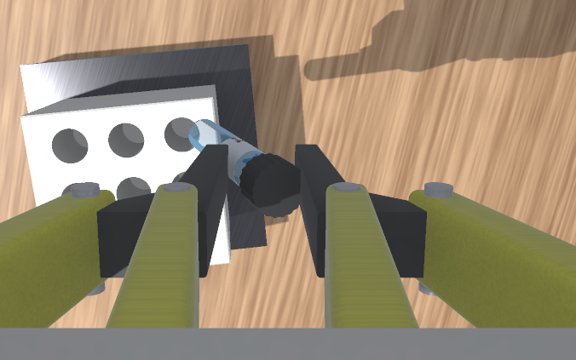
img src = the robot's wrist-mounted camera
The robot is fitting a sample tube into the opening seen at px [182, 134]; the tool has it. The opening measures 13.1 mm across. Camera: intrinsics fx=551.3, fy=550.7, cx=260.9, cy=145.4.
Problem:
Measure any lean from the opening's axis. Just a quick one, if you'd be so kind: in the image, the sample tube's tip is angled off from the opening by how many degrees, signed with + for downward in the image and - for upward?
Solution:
-2°
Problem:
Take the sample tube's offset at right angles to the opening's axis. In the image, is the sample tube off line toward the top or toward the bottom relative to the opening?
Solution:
Toward the top
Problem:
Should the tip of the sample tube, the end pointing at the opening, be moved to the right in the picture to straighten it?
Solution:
Yes
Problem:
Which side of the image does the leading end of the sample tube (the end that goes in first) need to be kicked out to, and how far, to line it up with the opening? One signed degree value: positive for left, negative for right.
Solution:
-17°
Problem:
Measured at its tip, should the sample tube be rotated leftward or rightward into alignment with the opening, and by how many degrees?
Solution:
Rightward, 17°
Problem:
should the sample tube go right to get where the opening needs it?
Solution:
no
